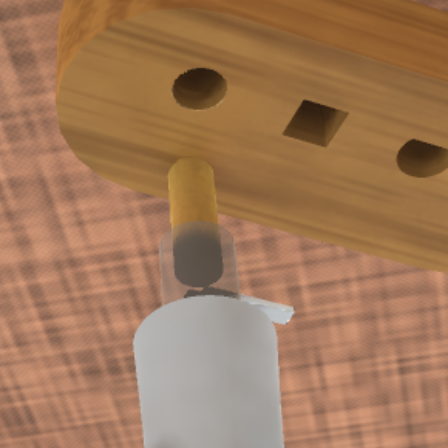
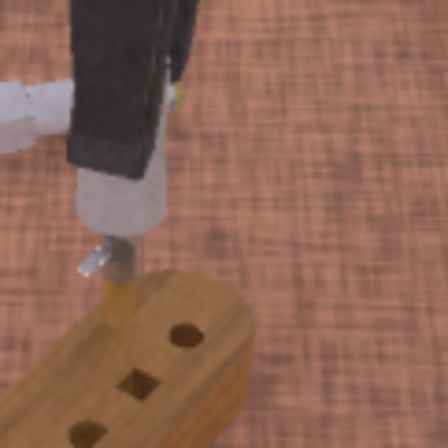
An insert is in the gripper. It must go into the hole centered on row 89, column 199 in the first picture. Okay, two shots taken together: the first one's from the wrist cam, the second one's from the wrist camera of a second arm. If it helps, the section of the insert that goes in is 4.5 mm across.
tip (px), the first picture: (190, 169)
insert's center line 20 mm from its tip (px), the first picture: (203, 324)
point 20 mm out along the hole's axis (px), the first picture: (212, 244)
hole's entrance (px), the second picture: (185, 335)
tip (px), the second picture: (118, 319)
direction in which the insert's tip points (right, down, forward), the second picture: [0.06, 0.68, 0.73]
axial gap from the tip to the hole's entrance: 0.2 mm
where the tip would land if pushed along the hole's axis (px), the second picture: (118, 320)
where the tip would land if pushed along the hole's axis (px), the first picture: (190, 168)

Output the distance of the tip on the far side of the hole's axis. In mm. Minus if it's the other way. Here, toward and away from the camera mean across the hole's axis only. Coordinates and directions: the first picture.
+10.1

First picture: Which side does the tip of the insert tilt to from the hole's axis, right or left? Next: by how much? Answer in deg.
left, 1°
